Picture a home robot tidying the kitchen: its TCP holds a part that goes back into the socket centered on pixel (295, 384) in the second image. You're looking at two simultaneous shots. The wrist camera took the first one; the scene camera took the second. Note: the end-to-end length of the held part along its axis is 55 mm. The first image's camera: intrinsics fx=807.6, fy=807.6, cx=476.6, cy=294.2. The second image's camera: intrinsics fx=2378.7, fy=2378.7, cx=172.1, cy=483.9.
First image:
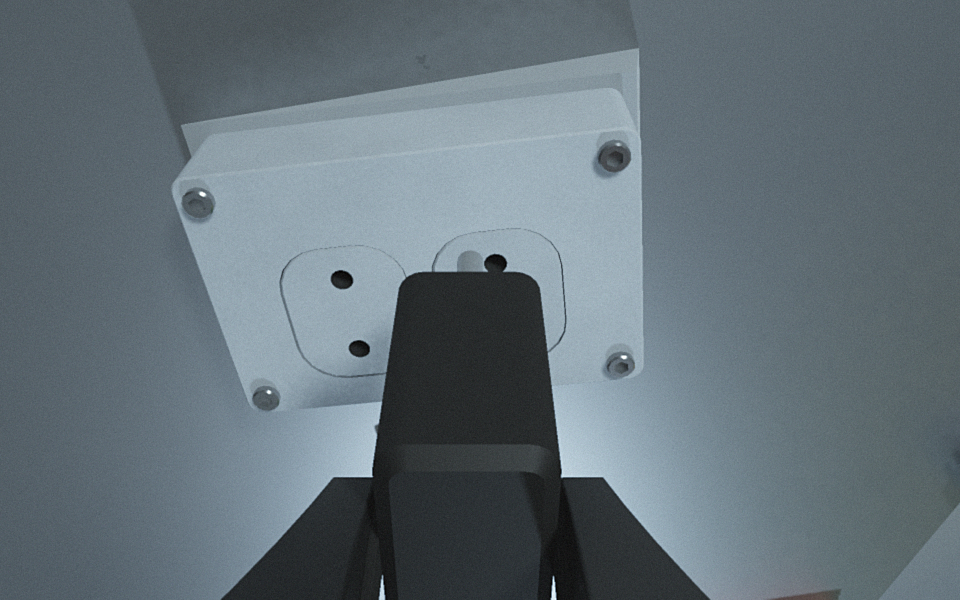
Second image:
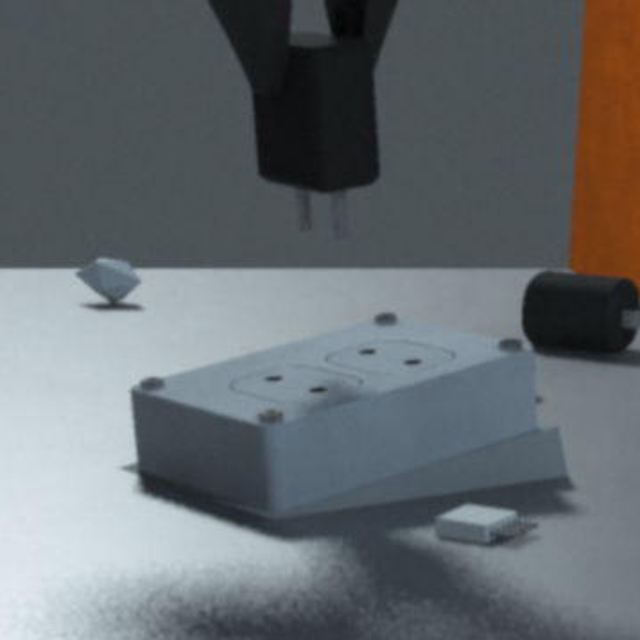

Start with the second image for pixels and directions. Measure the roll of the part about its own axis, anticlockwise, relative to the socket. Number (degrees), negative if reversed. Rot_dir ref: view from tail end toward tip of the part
-7
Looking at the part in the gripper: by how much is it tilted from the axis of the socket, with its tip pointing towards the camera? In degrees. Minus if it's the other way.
0
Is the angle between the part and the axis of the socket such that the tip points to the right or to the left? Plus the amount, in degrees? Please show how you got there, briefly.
Tip at (322, 235)
50 mm back along its center line: (309, 56)
If it were straight, that would be at (309, 56)
The difference has a component of 0.0 px to the right
At about 3.67 px/mm, that's 0.0 / 3.67 = 0.0 mm
Its tail end leans asin(0.0 / 50) = 0° that way
=> 0°
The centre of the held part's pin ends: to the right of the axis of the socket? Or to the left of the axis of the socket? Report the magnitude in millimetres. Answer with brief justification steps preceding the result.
Tip at (322, 235), socket at (295, 384)
Gap along the axis ≈ 32.6 mm
Pushed straight in, it lands at (331, 348)
Its miss has a component of 38.3 px to the right
Scale that way ≈ 3.62 px/mm
Offset = 38.3 / 3.62 = 10.6 mm
=> Right, 10.6 mm
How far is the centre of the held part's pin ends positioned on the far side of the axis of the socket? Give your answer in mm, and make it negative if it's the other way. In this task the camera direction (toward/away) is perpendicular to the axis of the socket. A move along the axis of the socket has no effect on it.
35.1
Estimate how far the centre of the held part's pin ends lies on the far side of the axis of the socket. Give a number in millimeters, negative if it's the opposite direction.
35.1
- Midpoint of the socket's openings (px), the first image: (350, 315)
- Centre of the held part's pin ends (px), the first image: (470, 306)
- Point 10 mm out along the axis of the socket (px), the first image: (344, 342)
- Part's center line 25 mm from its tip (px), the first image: (469, 401)
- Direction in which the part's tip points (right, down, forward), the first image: [0.00, -0.55, 0.83]
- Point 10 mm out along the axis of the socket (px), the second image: (292, 348)
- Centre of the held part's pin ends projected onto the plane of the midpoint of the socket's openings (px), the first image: (471, 218)
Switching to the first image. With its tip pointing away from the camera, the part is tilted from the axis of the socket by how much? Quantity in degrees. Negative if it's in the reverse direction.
0
